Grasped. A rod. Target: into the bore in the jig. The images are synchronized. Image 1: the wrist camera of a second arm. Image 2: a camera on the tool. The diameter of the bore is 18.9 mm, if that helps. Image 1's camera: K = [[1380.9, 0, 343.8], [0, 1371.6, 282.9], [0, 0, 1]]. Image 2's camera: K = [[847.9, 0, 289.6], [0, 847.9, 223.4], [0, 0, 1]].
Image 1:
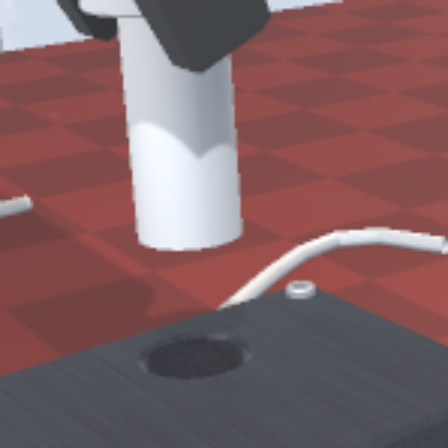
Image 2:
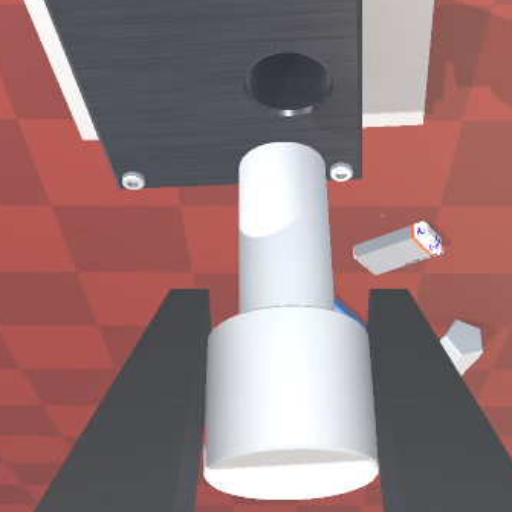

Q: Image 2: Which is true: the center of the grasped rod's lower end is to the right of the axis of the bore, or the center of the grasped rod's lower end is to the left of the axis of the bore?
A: Left
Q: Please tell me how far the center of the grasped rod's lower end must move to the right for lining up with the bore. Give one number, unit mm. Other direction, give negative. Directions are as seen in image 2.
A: 1
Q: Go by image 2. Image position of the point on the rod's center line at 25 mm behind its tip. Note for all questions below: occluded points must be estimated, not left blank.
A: (285, 271)
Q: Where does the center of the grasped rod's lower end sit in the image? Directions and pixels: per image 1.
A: (190, 234)
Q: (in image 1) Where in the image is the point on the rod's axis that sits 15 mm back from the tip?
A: (183, 151)
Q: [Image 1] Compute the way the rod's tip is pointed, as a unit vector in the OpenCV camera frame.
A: [0.04, 0.94, 0.33]
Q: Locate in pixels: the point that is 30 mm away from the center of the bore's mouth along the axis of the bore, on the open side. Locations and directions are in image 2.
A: (288, 192)
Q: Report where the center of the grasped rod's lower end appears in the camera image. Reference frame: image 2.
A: (282, 168)
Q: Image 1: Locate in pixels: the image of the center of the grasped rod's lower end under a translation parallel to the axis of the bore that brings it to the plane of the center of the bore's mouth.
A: (200, 356)
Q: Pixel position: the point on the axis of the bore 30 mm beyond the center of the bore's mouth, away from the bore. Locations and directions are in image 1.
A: (181, 198)
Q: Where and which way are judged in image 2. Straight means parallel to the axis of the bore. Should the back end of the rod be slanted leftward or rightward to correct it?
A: It should be slanted leftward.
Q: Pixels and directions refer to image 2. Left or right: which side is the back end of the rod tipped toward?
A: Right
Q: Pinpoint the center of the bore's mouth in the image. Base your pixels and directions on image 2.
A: (288, 85)
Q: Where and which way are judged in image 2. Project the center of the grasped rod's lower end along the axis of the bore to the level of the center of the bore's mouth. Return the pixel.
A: (282, 86)
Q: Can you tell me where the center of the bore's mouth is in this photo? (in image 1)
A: (195, 354)
